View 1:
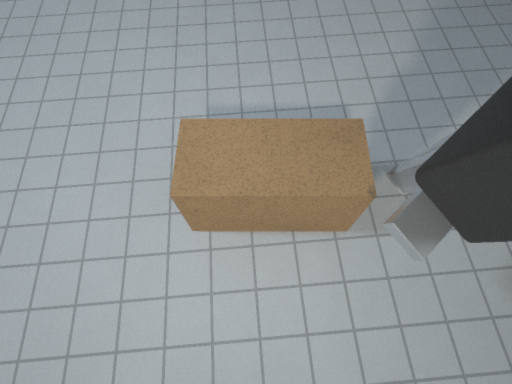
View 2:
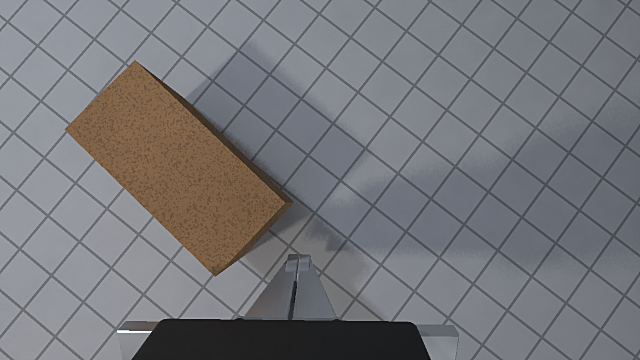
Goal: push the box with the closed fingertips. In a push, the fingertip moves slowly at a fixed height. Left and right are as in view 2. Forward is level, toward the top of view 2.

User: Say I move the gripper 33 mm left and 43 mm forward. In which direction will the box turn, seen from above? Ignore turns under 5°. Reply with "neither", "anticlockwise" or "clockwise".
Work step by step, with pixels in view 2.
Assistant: The push goes from [299, 266] to [241, 189].
In view 2, it goes mostly up.
The center of mass is at [197, 171].
The push's line passes right of the center of mass.
Pushing up, right of the center of mass, turns it counterclockwise.
Answer: anticlockwise
